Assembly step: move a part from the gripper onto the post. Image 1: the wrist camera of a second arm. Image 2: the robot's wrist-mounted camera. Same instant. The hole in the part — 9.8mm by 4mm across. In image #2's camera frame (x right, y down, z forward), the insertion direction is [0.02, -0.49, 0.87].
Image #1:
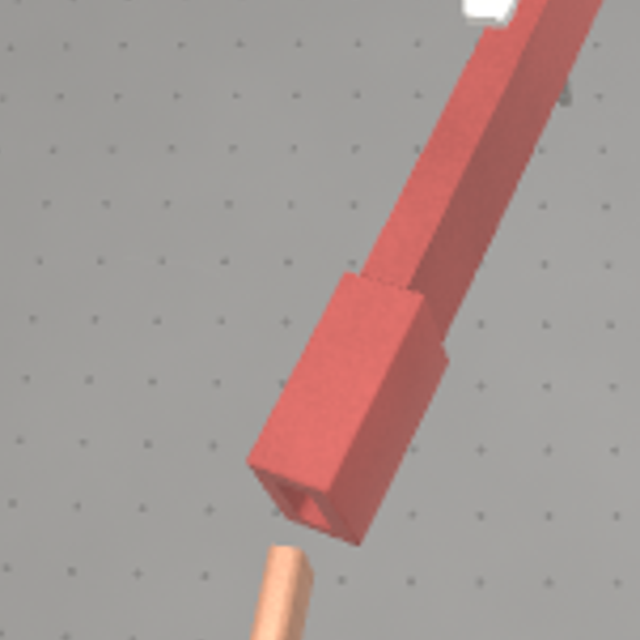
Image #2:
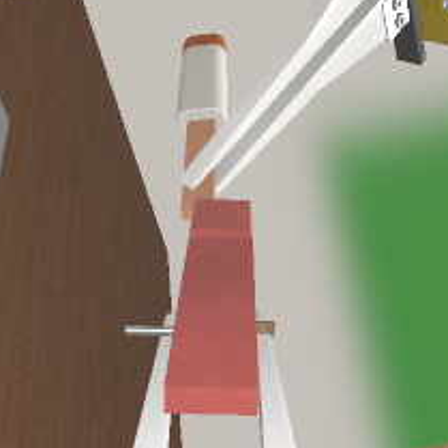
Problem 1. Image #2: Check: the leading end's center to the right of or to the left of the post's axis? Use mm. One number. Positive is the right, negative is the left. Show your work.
Leading end at [222, 215], post at [198, 214]
Gap along the axis ≈ 3.7 mm
Pushed straight on, it lands at [222, 207]
Its miss has a component of 24.3 px to the right
Scale that way ≈ 3.64 px/mm
Offset = 24.3 / 3.64 = 6.7 mm
Final answer: +6.7
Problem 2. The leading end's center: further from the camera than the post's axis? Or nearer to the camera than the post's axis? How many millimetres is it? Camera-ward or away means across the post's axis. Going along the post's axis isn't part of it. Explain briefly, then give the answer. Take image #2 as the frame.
Image #2: leading end at [222, 215], post at [198, 214]
Image #1: leading end at [304, 506], post at [292, 560]
Let g be the gap along the axis, d the offset away from image #2's camera, and s the offset to the right in image #2
s ≈ 6.7 mm
In image #2 it looks 0.0 mm out along the axis: 0.58 g + 0.81 d - 0.02 s = 0.0
In image #1 it looks 5.6 mm out along the axis: 0.96 g - 0.09 d + 0.26 s = 5.6
Solving: g = 3.8 mm, d = -2.5 mm
Final answer: 2.5 mm nearer
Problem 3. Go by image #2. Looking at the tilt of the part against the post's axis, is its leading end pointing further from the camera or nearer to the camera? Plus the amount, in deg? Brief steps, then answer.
Leading end at [222, 215]
50 mm back along its center line: [217, 297]
If it were straight, that would be at [223, 348]
The difference has a component of 44.7 px nearer to the camera
At about 3.36 px/mm, that's 44.7 / 3.36 = 13.3 mm
Its back end leans asin(13.3 / 50) = 15° that way, so its leading end points further from the camera
Final answer: 15 degrees further
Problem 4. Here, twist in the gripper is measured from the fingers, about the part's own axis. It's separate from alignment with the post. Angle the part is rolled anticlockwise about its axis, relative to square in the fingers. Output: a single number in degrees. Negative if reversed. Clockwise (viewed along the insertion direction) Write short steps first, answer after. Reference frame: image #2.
Across its leading end, its midline runs from [194, 215] to [250, 216]
Square in the fingers, that would run from [194, 215] to [250, 215]
So it's rolled about 0°
Final answer: 0
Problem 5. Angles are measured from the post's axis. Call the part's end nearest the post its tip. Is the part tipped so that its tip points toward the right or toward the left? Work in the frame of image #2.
Its tip points toward the right.
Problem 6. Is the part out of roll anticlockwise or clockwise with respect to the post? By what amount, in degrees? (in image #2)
7 degrees clockwise
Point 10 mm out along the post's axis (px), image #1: [310, 471]
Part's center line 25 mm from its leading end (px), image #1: [408, 298]
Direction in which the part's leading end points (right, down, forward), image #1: [-0.45, 0.82, -0.36]
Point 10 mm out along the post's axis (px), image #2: [197, 236]
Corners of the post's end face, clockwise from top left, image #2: [180, 210], [214, 207], [216, 218], [182, 221]
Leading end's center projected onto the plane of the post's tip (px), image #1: [296, 541]
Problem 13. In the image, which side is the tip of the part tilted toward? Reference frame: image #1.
Left
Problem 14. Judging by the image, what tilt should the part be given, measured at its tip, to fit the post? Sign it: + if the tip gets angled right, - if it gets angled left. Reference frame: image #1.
15°
